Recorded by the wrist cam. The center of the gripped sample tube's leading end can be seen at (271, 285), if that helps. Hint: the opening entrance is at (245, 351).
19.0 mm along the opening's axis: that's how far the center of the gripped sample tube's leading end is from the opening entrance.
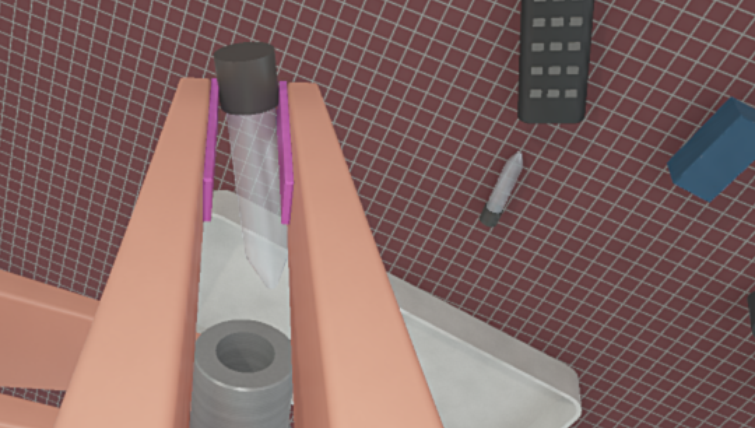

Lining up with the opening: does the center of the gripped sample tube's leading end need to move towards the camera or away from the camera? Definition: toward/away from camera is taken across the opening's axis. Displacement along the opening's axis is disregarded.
Away

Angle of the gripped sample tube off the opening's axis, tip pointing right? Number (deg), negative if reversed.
11

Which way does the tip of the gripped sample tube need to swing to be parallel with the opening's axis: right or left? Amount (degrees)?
Left, 11°

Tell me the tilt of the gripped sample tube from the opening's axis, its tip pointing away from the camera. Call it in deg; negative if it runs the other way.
0

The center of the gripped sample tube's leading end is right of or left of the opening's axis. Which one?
Right

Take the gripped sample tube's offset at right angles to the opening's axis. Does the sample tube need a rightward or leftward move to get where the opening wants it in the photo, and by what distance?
Leftward, 3.7 mm
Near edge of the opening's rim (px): (242, 372)
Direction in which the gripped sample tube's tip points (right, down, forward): [0.10, 0.90, 0.43]
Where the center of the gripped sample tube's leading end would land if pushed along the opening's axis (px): (262, 362)
